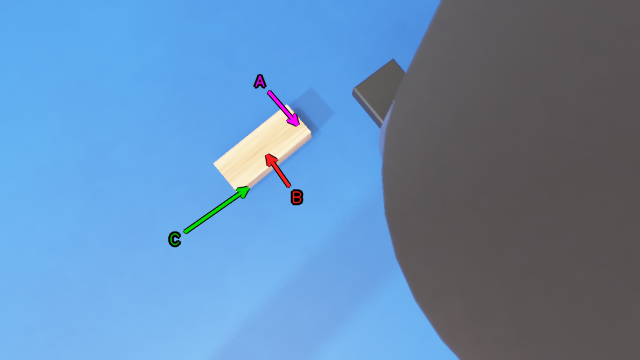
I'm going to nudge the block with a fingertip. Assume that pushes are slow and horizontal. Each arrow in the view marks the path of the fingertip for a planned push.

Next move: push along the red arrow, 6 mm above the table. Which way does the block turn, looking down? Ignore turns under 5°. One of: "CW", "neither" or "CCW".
neither
